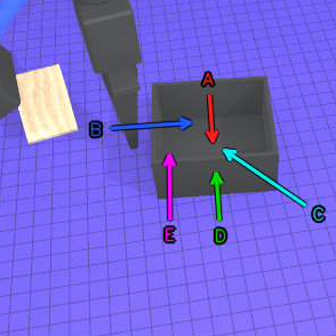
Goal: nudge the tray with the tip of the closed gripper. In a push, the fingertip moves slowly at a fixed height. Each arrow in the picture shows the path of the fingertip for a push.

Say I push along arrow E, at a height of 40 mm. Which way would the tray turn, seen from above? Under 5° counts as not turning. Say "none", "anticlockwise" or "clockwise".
clockwise

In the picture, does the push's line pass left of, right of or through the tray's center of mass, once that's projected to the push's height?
Left of it

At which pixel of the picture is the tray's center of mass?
(213, 140)
